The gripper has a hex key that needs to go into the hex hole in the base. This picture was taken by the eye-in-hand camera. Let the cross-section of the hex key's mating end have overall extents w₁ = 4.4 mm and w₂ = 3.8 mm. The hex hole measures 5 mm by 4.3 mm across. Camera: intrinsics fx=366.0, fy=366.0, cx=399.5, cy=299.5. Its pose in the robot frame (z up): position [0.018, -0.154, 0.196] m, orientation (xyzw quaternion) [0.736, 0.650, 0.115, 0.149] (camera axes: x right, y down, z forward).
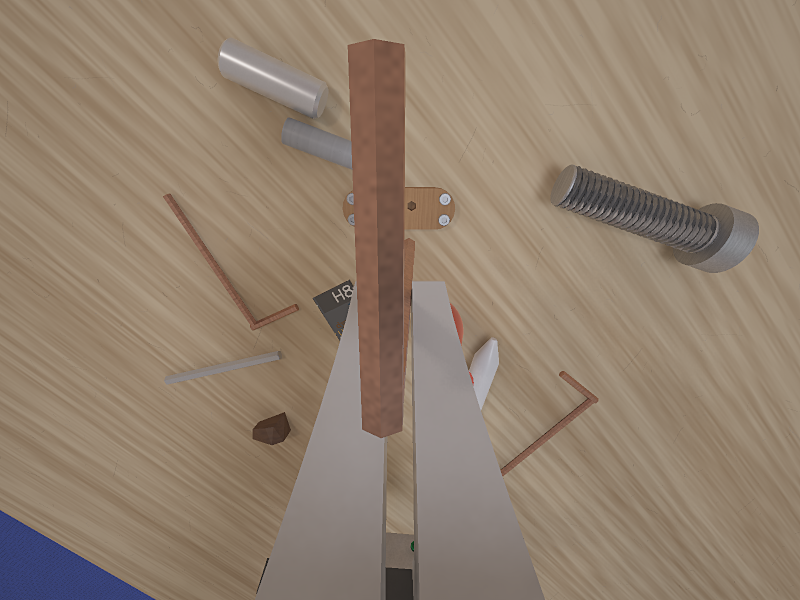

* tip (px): (408, 244)
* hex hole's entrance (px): (411, 206)
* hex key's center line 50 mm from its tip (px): (400, 295)
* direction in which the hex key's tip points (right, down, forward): [0.05, -0.33, 0.94]
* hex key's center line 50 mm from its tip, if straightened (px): (408, 307)
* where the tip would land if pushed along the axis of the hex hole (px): (409, 209)
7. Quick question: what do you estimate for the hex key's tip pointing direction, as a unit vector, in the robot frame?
[0.05, 0.02, -1.00]
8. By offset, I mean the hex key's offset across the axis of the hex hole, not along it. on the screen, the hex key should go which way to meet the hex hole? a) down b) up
b
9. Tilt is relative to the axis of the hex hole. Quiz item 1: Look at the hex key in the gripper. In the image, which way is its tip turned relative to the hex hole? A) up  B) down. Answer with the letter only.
B
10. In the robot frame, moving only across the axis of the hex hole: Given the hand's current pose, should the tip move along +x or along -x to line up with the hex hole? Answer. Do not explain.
-x
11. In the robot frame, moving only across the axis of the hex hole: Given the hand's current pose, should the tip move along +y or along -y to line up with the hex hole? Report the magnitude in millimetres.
+y, 1 mm
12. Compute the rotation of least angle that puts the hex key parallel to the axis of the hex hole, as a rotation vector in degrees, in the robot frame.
[-1, 3, 0]
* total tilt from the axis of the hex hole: 3°
